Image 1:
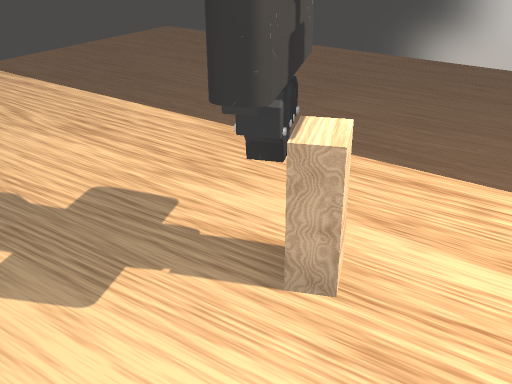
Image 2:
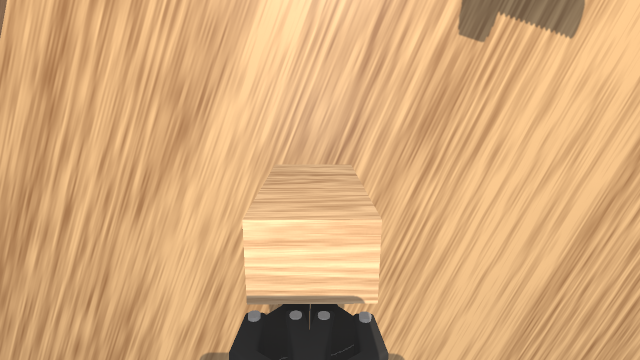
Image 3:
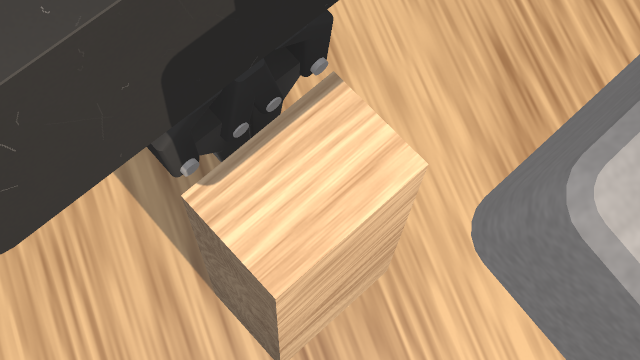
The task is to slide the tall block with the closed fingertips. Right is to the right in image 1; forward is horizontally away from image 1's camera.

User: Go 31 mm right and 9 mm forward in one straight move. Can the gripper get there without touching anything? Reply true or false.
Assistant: false
